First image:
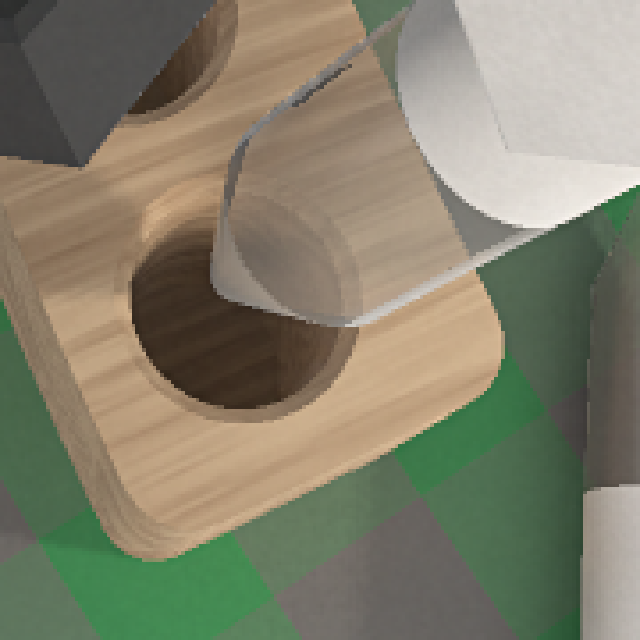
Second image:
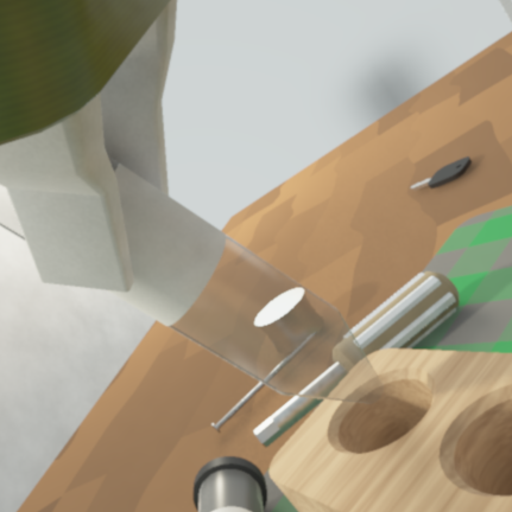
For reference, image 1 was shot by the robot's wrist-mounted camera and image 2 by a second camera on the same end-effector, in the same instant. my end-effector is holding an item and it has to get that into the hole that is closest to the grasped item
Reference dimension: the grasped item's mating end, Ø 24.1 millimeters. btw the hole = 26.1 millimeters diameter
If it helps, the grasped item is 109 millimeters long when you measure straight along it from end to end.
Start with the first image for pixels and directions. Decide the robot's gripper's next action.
Tilt the item's upper end 18° left and 7° toward the bottom of the picture, pivoting on its lower end. Move the item 2 mm right and 1 mm toward the bottom of the picture. Then push it straight in.
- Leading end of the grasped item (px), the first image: [232, 275]
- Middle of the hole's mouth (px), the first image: [239, 295]
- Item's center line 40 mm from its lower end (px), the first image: [423, 152]
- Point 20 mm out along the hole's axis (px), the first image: [266, 252]
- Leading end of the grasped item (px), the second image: [374, 392]
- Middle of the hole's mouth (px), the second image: [378, 408]
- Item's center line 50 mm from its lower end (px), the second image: [207, 287]
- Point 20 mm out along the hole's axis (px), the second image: [334, 348]
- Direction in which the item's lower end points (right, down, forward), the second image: [0.82, 0.51, 0.25]
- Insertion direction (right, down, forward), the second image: [0.60, 0.77, 0.21]
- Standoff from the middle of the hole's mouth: 5 mm
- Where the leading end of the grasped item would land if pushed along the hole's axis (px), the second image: [385, 407]
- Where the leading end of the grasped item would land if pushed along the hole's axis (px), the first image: [227, 286]

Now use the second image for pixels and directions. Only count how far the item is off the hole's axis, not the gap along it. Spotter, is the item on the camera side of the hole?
Yes
